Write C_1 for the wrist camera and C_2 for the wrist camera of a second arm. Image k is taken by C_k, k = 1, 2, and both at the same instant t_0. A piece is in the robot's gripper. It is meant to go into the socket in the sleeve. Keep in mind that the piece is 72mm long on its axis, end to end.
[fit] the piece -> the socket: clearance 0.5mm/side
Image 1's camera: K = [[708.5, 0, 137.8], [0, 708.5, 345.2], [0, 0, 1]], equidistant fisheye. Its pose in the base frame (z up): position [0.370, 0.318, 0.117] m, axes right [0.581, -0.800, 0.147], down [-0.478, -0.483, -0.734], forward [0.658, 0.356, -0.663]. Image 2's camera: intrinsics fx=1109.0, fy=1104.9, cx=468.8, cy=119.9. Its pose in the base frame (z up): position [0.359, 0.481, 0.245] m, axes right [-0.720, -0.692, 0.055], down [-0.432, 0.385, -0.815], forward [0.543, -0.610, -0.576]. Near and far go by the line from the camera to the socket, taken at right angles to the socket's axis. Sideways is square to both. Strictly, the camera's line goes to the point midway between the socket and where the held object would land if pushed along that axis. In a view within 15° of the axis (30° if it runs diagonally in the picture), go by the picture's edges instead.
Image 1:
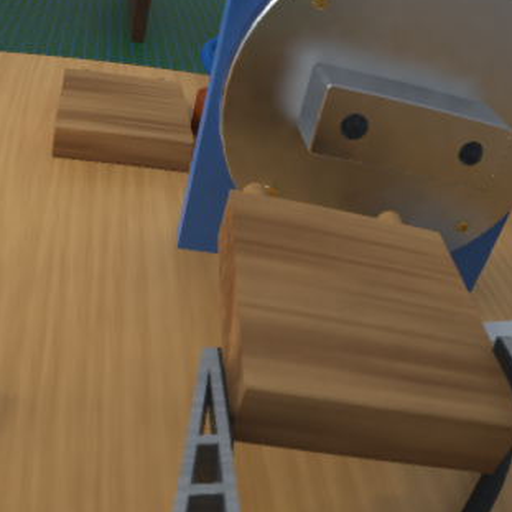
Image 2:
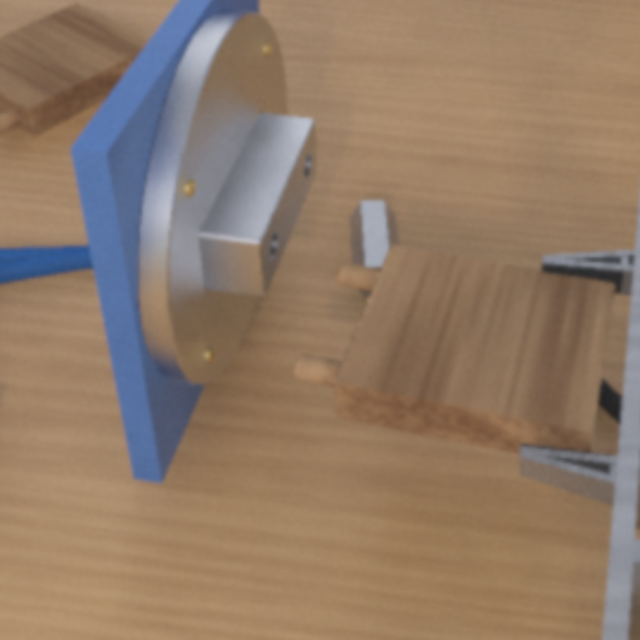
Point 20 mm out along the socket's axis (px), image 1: (442, 179)

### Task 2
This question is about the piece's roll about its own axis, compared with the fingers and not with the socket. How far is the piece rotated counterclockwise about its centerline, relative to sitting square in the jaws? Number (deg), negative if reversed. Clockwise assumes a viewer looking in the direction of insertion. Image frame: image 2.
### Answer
-11
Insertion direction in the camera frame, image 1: [0.00, -0.67, 0.74]
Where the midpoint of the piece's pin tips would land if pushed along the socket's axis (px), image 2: (270, 310)
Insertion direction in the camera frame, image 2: [-0.99, -0.12, 0.08]
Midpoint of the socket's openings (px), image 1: (415, 140)

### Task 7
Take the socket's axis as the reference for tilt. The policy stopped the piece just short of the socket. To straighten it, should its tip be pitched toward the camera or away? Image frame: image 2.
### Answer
Its tip should be pitched toward the camera.

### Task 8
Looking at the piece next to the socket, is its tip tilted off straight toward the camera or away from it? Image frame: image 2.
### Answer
Its tip is tilted off away from the camera.
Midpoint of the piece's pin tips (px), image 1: (323, 207)
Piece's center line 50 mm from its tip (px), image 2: (514, 353)

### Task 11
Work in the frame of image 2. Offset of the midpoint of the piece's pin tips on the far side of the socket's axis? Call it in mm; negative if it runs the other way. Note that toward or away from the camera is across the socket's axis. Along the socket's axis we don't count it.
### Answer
-5

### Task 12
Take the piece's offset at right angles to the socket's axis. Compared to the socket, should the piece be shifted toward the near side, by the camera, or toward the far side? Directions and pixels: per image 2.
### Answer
Toward the far side, 5 mm.

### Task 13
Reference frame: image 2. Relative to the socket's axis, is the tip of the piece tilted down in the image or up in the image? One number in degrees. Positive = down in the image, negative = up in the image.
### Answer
-2

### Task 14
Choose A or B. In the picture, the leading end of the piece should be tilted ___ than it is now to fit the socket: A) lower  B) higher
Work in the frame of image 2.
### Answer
A
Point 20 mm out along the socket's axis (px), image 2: (366, 213)
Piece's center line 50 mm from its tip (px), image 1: (361, 345)
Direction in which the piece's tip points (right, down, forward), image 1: [0.07, -0.65, 0.75]
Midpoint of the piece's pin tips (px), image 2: (319, 317)

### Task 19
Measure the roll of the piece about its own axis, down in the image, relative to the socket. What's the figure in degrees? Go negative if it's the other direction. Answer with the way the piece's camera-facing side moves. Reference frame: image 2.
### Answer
0

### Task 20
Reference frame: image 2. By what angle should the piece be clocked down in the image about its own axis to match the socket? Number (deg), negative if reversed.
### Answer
0
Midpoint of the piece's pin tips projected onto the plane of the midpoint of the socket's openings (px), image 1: (312, 180)
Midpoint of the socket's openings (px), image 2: (291, 203)
